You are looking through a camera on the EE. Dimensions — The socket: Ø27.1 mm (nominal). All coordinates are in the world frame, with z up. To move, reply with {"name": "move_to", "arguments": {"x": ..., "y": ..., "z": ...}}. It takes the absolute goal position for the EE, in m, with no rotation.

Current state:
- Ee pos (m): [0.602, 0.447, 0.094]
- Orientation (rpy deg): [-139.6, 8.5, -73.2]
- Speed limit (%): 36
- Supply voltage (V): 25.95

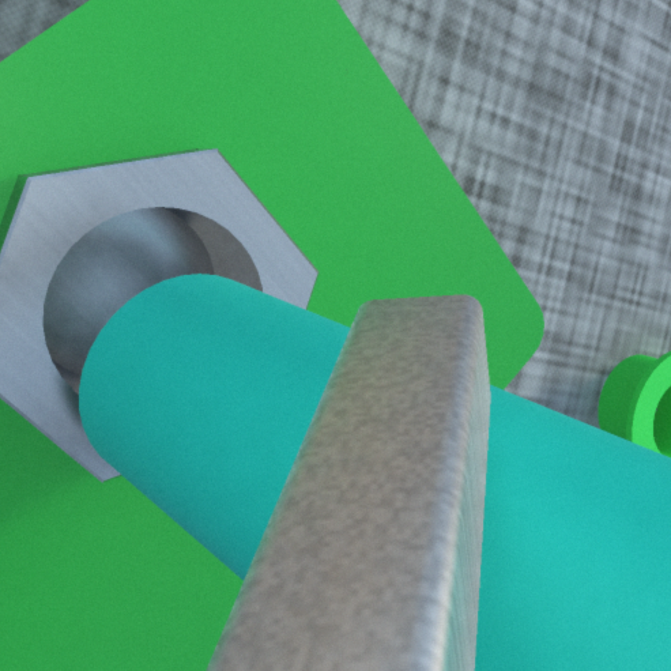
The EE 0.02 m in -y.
{"name": "move_to", "arguments": {"x": 0.602, "y": 0.427, "z": 0.094}}

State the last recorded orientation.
[-139.6, 8.5, -73.2]
